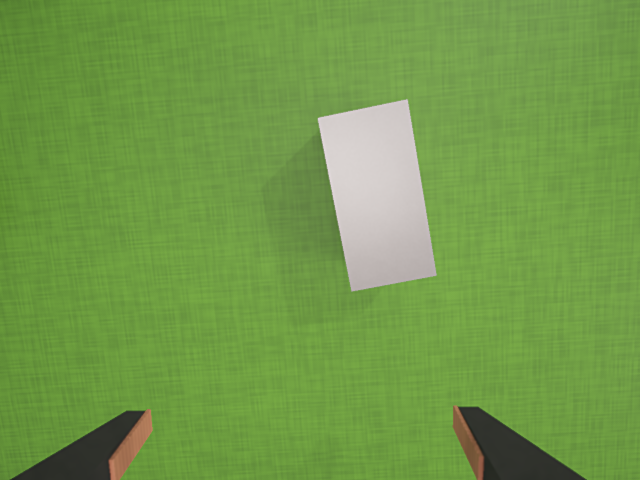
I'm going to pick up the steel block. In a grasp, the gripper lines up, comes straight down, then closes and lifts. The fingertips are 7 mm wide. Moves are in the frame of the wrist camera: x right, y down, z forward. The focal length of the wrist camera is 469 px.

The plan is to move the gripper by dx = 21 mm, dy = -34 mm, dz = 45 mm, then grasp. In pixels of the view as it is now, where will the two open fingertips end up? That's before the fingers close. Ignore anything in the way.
(250, 283) and (475, 279)

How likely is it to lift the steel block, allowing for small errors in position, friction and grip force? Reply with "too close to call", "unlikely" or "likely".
unlikely
